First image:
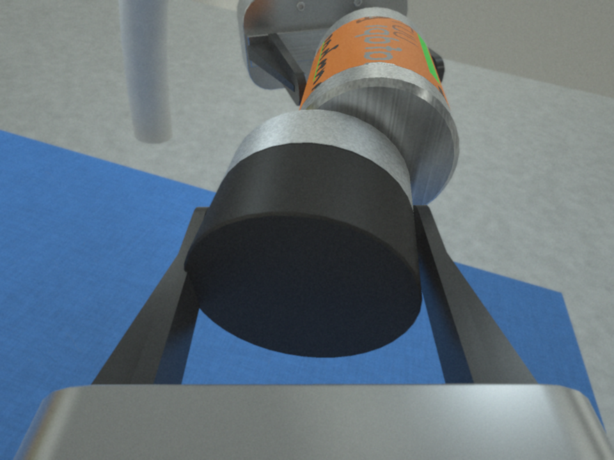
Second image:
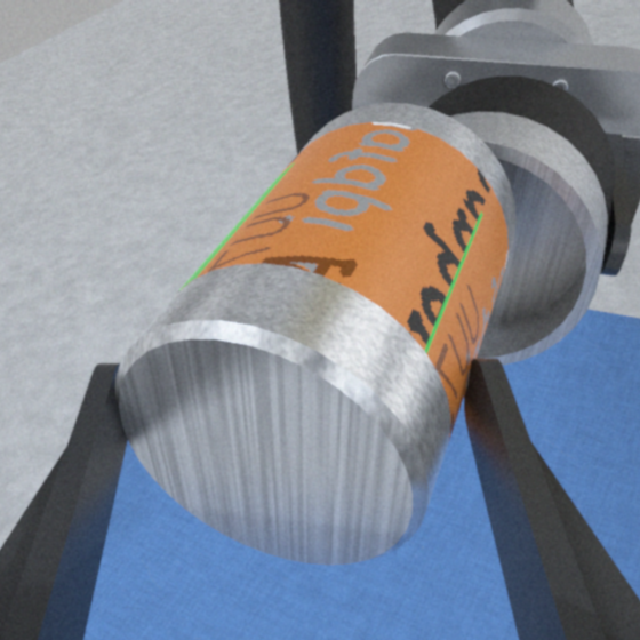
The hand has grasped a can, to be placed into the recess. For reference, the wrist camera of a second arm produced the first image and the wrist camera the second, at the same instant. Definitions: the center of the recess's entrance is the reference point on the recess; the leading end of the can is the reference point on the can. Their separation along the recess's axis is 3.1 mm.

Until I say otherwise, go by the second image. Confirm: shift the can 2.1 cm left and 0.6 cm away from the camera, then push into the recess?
No. That move goes the wrong way. Move the can 2.1 cm right and 0.6 cm away from the camera. Then push it straight in.
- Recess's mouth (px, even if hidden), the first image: (318, 193)
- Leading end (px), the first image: (371, 164)
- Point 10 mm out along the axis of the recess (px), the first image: (321, 176)
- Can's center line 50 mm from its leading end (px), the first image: (370, 102)
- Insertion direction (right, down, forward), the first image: [-0.13, 0.70, -0.70]
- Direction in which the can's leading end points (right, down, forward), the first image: [-0.12, 0.68, -0.73]
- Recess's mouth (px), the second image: (463, 266)
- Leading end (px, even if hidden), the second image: (398, 217)
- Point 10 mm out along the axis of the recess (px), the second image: (454, 286)
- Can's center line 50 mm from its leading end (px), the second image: (332, 333)
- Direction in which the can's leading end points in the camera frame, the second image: [0.38, -0.67, 0.64]
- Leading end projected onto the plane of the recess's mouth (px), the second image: (401, 212)
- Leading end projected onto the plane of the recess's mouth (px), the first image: (371, 169)
